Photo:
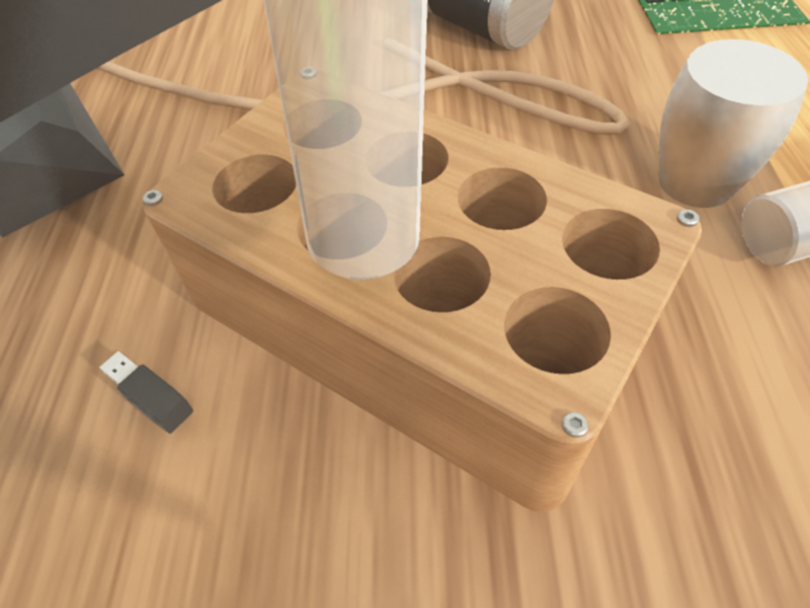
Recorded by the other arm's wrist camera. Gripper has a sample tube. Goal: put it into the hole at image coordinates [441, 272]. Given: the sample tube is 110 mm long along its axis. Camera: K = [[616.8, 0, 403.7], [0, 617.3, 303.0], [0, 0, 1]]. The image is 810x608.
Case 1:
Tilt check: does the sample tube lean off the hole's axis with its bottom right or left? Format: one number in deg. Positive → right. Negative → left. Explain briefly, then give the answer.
Bottom at (363, 238)
50 mm back along its center line: (349, 43)
If it were straight, that would be at (337, 46)
The difference has a component of 12.1 px right
At about 5.66 px/mm, that's 12.1 / 5.66 = 2.1 mm
Its rear end leans asin(2.1 / 50) = 2° that way, so its bottom points left
Answer: -2
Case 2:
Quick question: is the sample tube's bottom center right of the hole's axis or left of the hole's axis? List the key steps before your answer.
Bottom at (363, 238), hole at (441, 272)
Gap along the axis ≈ 26.8 mm
Pushed straight in, it lands at (372, 304)
Its miss has a component of 71.4 px left
Scale that way ≈ 3.56 px/mm
Offset = 71.4 / 3.56 = 20.1 mm
Answer: Left
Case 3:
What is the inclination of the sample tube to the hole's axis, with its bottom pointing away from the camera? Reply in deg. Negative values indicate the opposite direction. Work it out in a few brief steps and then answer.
If it were straight, the sample tube would be seen about 43° from end-on
It's seen about 44° from end-on
Its rear end leans 44 - 43 = 1° away from the camera, so its bottom points towards the camera
Answer: -1
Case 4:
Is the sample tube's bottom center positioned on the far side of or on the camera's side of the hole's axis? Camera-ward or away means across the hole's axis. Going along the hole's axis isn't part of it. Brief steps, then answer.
Bottom at (363, 238), hole at (441, 272)
Gap along the axis ≈ 26.8 mm
Pushed straight in, it lands at (372, 304)
Its miss has a component of 27.6 px towards the camera
Scale that way ≈ 2.82 px/mm
Offset = 27.6 / 2.82 = 9.8 mm
Answer: Camera's side
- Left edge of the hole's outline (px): (393, 275)
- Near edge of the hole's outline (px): (445, 312)
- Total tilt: 3 deg
